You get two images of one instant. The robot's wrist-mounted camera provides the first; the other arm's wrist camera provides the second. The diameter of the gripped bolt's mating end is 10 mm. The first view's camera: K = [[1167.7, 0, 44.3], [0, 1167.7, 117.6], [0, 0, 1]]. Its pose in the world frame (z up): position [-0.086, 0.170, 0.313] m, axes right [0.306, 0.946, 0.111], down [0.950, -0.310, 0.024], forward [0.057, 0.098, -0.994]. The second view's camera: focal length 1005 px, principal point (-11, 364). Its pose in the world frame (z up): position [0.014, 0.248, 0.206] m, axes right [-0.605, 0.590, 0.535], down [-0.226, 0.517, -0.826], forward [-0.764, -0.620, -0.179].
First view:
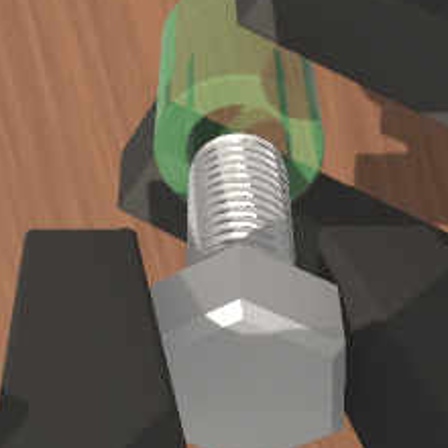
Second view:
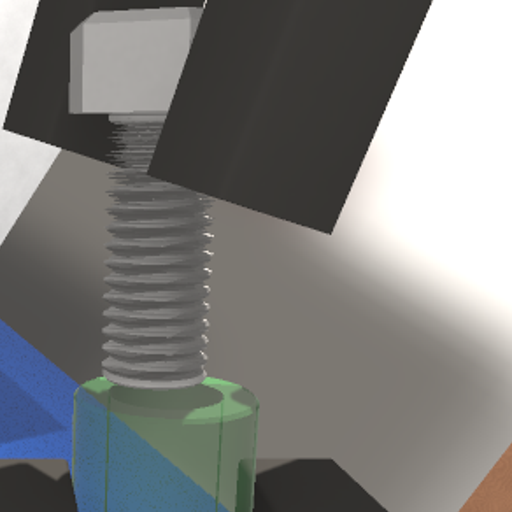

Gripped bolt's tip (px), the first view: (238, 171)
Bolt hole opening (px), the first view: (238, 150)
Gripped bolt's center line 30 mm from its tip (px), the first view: (243, 377)
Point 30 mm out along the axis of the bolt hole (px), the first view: (246, 348)
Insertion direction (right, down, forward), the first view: [0.12, -0.51, 0.85]
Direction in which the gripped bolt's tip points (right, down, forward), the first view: [0.13, -0.51, 0.85]
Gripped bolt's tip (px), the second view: (153, 377)
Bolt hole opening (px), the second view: (165, 393)
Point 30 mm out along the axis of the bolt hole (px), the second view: (179, 64)
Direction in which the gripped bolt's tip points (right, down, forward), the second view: [0.00, 0.97, 0.23]
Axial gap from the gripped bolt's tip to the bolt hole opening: 1.8 mm
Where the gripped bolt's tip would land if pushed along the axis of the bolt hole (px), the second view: (152, 395)
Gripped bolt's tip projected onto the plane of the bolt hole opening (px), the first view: (237, 162)
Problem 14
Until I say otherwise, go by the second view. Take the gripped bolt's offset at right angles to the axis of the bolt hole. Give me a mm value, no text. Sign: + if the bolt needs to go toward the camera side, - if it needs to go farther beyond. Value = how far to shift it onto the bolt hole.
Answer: -0.9
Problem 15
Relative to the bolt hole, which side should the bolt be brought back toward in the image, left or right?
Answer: Right
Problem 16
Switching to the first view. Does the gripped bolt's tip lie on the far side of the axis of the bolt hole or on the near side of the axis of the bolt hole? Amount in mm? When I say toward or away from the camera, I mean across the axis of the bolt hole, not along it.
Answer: Far side, 1.5 mm
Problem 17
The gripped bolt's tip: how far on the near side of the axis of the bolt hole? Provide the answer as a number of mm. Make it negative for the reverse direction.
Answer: -1.5
